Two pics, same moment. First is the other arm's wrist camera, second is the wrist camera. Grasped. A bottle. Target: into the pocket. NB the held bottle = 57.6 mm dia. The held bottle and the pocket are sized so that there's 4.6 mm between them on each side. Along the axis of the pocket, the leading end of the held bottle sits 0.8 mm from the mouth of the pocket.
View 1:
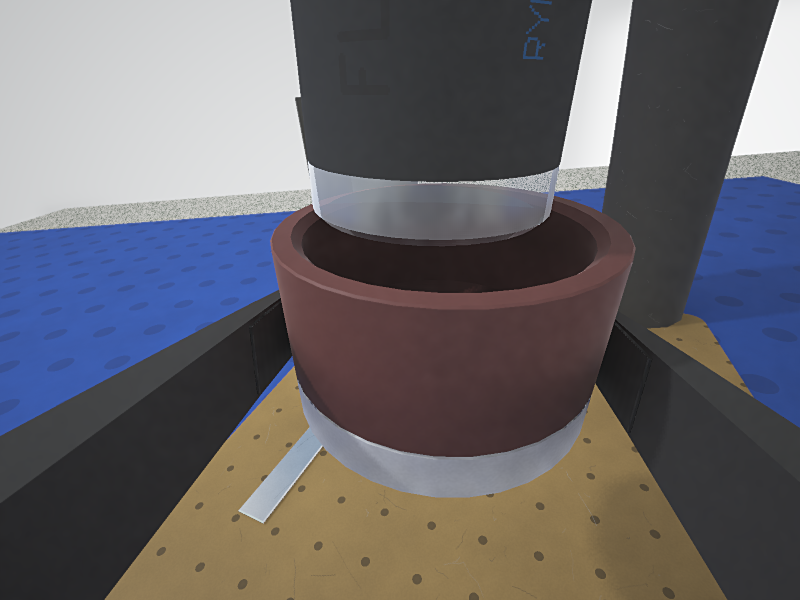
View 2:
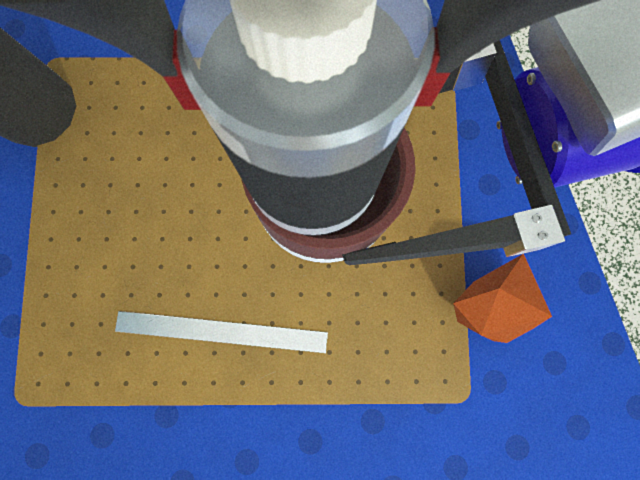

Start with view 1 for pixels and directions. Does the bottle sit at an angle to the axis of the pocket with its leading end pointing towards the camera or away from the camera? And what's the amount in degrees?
Towards, 1°

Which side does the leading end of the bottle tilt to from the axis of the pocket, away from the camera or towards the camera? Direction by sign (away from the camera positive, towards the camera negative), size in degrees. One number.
-1

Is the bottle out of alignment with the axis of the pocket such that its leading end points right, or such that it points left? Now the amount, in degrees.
Left, 1°

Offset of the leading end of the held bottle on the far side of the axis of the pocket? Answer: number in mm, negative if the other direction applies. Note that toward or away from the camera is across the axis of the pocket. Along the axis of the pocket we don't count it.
7.9

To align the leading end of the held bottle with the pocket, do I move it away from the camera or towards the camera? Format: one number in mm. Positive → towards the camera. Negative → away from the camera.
7.9

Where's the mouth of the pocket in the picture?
[444, 221]

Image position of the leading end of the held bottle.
[429, 208]

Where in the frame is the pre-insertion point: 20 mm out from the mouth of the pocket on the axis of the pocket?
[447, 129]

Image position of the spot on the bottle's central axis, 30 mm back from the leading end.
[434, 70]

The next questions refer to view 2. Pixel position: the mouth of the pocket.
[328, 162]

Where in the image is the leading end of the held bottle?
[313, 173]

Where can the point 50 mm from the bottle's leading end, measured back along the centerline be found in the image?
[309, 110]

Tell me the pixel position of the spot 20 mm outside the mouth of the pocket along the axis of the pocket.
[330, 141]

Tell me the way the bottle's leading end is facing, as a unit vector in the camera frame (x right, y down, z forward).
[0.00, 0.21, 0.98]

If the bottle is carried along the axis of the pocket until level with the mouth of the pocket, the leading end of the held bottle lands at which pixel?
[313, 173]

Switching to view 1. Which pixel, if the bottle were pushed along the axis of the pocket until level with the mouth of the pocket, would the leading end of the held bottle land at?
[429, 211]
